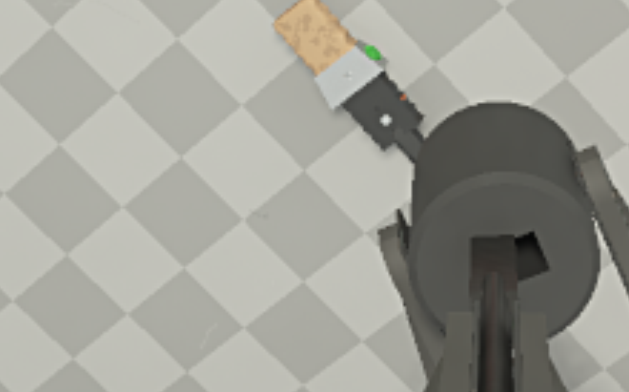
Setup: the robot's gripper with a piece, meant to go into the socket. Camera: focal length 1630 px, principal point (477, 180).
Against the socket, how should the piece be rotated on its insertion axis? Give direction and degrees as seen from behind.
Anticlockwise 19.0°
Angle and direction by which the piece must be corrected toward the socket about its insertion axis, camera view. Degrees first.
19.0° counterclockwise
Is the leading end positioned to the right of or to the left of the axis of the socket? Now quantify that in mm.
left, 3.8 mm
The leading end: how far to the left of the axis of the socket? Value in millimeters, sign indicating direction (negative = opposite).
+3.8
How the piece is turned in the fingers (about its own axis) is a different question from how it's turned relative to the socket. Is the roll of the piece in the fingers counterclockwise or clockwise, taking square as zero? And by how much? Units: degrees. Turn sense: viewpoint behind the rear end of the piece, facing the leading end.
counterclockwise, 3.6°
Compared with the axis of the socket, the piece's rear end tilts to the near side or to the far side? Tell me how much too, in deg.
near side, 1.0°
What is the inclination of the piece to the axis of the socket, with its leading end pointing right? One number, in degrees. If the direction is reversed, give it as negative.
+1.0
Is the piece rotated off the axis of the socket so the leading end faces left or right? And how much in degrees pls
right, 1.0°
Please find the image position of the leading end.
(493, 255)
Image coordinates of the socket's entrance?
(520, 258)
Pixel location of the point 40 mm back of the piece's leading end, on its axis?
(495, 381)
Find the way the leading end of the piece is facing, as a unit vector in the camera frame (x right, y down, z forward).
[0.00, -0.33, 0.94]
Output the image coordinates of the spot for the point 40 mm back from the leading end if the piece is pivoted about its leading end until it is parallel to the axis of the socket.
(502, 386)
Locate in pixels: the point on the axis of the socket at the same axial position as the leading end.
(521, 259)
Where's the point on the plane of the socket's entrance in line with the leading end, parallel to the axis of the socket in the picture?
(493, 254)
